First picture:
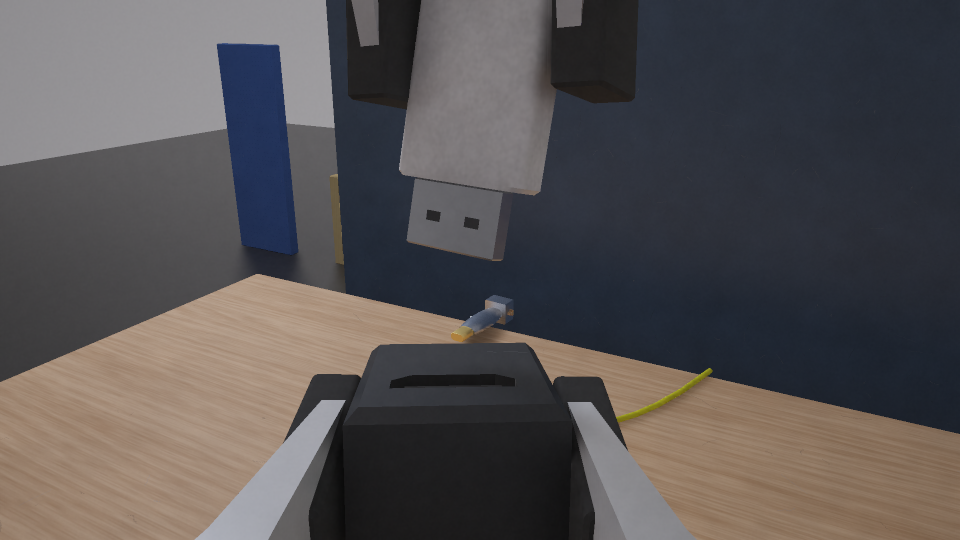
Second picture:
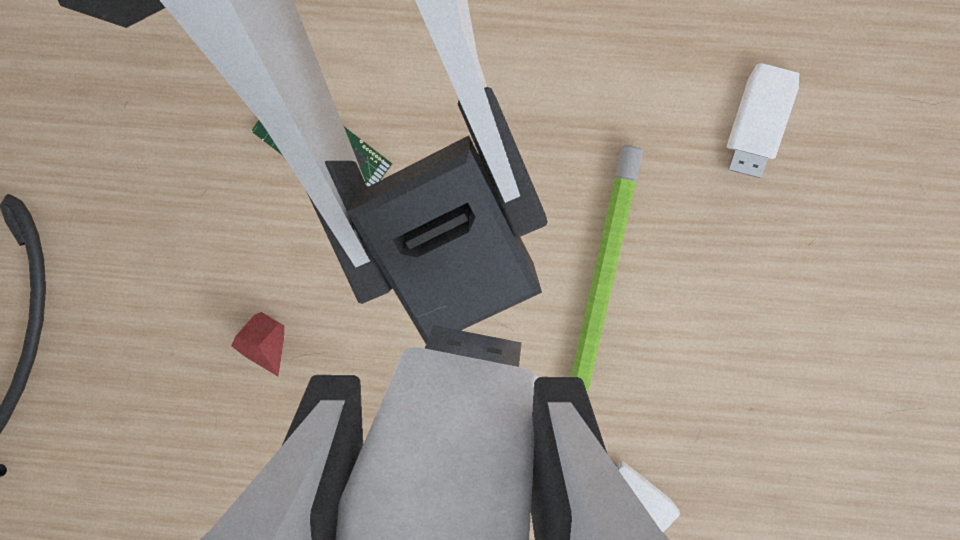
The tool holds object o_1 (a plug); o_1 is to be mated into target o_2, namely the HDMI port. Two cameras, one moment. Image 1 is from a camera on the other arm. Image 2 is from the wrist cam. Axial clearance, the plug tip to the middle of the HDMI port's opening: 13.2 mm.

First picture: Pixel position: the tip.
(457, 251)
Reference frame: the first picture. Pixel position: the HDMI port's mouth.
(453, 380)
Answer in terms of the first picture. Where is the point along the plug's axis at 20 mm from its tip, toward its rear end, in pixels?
(479, 101)
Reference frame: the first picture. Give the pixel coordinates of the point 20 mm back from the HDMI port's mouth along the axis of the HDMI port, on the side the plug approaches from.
(453, 205)
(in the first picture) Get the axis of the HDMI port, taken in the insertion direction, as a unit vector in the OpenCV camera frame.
[0.00, 0.99, 0.14]
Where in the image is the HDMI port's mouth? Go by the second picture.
(436, 233)
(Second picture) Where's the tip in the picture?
(475, 345)
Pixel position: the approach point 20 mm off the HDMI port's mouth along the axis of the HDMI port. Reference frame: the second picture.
(430, 276)
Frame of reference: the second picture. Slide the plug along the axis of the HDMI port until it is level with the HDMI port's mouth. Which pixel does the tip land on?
(473, 310)
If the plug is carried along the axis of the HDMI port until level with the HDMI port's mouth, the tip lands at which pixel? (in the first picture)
(457, 346)
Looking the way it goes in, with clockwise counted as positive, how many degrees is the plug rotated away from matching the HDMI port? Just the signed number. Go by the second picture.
+36
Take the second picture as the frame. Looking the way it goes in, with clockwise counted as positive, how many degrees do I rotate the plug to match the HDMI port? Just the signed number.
-36
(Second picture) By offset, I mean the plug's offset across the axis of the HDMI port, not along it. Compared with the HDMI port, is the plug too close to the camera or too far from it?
Too far
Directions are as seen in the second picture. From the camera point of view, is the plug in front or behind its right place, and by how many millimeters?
Behind, 14.0 mm
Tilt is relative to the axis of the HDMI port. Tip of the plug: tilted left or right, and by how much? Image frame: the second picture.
Right by 8°
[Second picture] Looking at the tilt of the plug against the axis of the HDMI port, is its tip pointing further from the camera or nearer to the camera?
Nearer
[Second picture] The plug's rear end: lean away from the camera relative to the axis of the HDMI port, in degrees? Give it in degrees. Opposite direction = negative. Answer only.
+4
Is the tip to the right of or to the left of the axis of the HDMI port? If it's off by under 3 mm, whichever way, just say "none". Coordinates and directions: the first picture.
none
